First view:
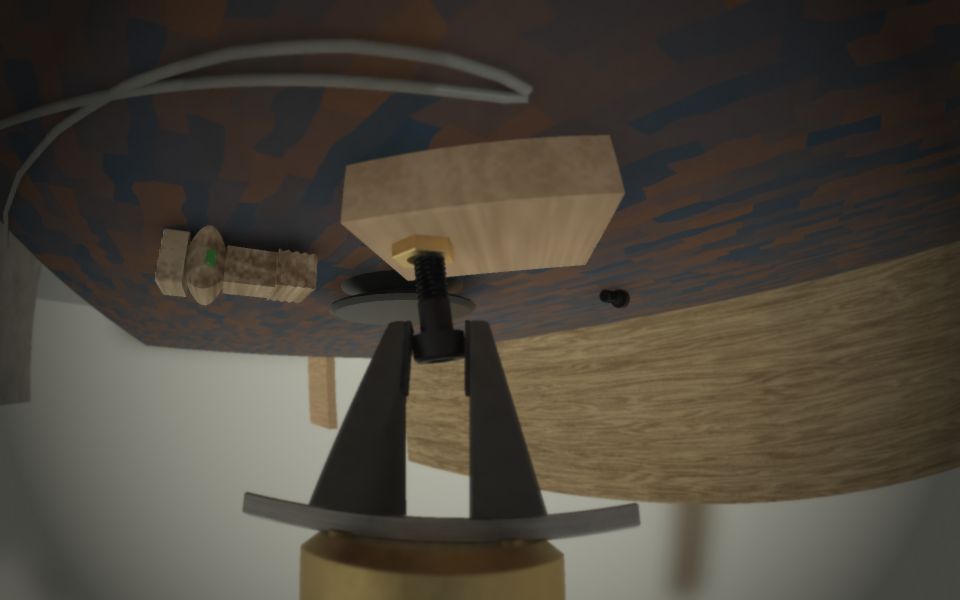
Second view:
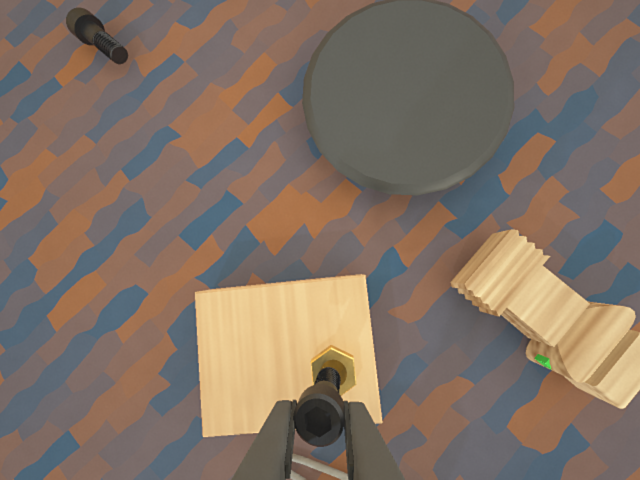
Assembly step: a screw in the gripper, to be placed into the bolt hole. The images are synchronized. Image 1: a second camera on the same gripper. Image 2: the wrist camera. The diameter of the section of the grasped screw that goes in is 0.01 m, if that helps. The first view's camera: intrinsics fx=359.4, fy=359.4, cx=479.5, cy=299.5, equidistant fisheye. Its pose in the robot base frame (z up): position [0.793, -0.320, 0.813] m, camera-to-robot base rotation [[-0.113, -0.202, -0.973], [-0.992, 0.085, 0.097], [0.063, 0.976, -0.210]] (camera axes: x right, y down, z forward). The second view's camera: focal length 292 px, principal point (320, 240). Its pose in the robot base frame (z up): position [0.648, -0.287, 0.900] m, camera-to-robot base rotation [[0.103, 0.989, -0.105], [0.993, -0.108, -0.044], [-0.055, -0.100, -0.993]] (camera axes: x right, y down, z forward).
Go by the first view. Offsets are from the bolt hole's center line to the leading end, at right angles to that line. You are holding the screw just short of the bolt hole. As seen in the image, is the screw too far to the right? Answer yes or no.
Yes
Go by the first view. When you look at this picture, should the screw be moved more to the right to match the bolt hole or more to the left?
left
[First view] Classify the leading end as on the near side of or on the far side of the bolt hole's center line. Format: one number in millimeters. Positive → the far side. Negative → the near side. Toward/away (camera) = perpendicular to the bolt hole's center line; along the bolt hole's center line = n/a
-2.1
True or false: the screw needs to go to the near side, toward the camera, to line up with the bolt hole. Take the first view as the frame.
False
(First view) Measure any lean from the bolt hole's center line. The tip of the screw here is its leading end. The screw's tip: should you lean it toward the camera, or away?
toward
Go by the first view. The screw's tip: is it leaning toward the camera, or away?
away
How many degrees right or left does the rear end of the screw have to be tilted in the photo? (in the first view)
4° left.
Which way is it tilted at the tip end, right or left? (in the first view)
left
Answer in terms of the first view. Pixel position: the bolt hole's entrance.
(424, 260)
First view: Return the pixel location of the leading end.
(429, 259)
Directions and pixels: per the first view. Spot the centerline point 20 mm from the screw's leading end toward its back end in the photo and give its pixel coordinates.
(436, 323)
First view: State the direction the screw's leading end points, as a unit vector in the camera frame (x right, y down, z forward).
[-0.14, -0.96, 0.25]
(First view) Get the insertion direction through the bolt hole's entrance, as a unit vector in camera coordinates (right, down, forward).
[-0.06, -0.98, 0.21]
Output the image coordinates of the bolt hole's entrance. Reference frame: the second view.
(333, 373)
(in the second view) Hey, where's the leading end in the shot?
(328, 378)
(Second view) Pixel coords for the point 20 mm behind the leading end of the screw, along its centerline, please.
(322, 403)
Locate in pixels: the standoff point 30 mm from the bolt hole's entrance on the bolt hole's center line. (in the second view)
(332, 408)
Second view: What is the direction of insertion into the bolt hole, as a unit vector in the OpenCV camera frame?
[0.05, 0.10, 0.99]
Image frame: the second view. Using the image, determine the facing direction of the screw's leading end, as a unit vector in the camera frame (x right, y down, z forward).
[0.13, 0.06, 0.99]
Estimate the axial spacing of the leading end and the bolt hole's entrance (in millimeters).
0.5 mm
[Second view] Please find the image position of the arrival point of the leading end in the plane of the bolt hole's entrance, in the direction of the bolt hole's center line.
(328, 378)
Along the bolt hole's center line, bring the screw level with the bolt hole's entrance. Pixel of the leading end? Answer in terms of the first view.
(429, 257)
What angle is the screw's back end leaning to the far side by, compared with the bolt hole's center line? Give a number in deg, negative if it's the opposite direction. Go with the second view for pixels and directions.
+2
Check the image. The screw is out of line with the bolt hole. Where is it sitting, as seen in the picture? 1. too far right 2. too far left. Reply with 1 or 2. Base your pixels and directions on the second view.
2
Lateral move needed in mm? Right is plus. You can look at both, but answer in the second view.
1.7 mm
